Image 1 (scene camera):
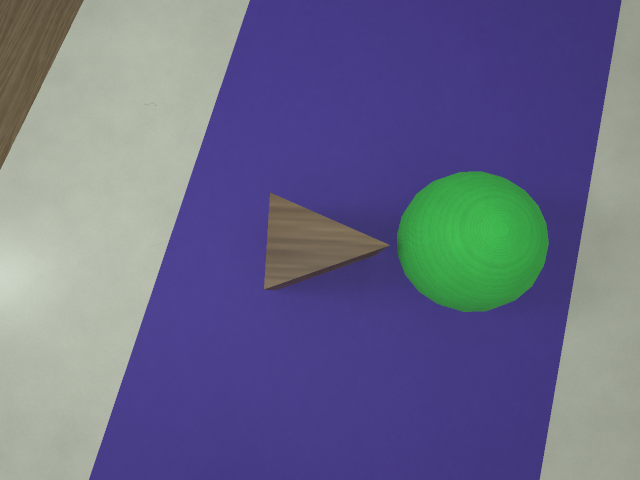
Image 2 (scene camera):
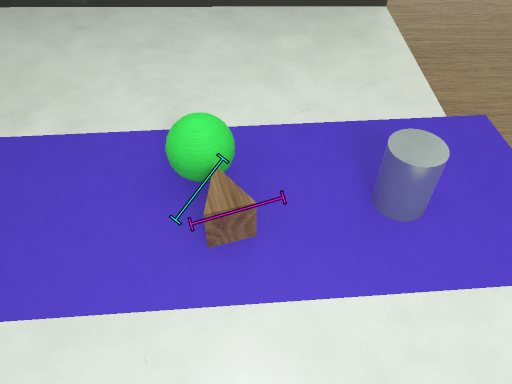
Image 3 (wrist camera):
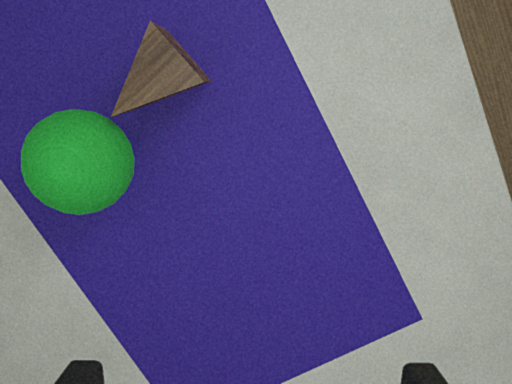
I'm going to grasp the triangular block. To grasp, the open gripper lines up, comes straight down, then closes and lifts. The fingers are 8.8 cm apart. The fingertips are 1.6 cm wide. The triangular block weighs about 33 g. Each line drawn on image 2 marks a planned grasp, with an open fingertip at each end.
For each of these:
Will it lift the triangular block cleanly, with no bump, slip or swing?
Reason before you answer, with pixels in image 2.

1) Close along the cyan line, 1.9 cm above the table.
Open fingertips: [175, 220] and [222, 158]
Way in: a finger hits the ball at [213, 120].
Answer: No.
